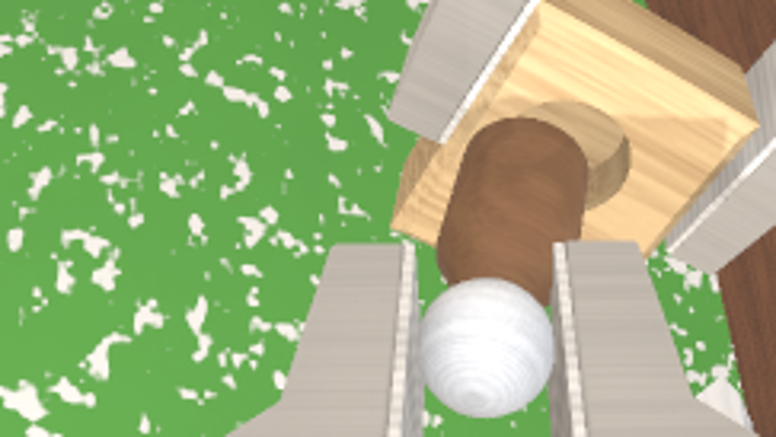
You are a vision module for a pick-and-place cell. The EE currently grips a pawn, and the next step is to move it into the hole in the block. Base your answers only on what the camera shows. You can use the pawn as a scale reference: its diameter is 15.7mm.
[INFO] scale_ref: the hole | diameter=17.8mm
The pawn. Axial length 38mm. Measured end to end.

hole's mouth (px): (563, 159)
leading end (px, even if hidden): (525, 168)
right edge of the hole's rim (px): (631, 161)
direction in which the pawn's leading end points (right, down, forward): [0.16, -0.73, 0.66]
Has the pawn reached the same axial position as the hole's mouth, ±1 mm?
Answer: no
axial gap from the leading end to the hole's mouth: 7.3 mm
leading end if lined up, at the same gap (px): (563, 190)
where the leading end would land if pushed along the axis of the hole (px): (527, 138)
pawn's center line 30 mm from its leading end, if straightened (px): (517, 331)
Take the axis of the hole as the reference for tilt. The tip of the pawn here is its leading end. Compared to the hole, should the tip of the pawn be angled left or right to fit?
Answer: Left.
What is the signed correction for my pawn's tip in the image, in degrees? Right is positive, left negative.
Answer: -6°
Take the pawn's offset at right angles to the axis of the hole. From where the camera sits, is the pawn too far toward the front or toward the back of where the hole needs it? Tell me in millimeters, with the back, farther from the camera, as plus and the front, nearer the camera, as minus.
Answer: -3.1 mm
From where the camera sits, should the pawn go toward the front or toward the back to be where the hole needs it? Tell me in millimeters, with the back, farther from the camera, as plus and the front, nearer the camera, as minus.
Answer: +3.1 mm
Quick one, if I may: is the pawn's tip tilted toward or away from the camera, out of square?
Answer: Toward
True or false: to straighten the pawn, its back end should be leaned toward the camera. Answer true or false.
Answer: true
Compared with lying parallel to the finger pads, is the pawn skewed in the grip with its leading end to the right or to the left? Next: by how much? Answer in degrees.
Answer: right, 10°
